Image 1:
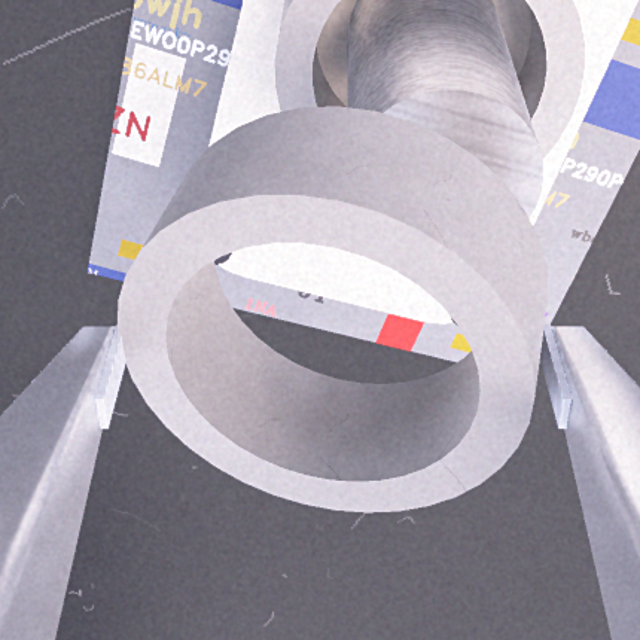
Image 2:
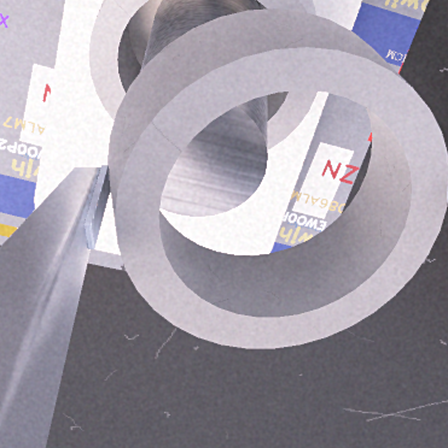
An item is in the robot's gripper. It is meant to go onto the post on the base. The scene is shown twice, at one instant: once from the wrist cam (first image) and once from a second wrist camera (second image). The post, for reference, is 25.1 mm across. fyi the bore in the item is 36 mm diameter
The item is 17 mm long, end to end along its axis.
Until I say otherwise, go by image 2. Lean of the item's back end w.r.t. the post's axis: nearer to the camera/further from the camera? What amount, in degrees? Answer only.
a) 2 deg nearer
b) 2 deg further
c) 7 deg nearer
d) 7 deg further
c
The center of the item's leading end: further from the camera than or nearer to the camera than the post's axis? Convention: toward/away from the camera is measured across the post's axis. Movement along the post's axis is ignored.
nearer
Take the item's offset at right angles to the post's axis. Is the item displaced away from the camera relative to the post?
No
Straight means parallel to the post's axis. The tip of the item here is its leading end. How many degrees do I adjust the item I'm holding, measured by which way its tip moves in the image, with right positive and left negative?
12°
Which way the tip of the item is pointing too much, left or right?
It points too much to the left.
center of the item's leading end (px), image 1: [352, 278]
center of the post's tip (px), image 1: [444, 183]
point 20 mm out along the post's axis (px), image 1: [457, 267]
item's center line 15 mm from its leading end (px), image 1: [324, 359]
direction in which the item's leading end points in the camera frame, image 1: [0.23, -0.67, 0.71]
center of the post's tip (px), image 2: [194, 158]
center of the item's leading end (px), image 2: [262, 157]
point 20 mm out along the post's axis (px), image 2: [186, 228]
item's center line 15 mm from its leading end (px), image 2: [285, 203]
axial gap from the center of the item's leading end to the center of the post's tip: 11.2 mm
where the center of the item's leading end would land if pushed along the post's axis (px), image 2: [262, 121]
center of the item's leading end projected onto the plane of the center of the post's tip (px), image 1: [352, 231]
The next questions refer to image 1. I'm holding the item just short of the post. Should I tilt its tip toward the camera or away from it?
Away from the camera.
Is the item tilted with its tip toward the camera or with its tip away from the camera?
It's tilted 5° with its tip toward the camera.
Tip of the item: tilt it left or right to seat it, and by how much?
Left by 13°
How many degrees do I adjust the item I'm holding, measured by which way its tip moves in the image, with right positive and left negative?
-13°
